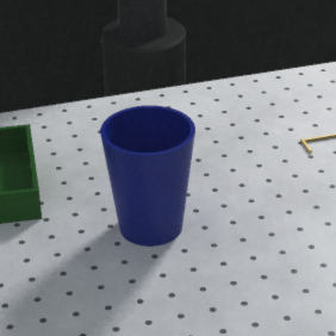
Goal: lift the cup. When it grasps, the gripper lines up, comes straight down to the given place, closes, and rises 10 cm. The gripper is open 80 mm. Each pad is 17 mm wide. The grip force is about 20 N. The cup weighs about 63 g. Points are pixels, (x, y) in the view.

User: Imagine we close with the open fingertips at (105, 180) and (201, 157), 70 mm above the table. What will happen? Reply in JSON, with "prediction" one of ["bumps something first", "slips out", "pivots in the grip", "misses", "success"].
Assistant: {"prediction": "success"}
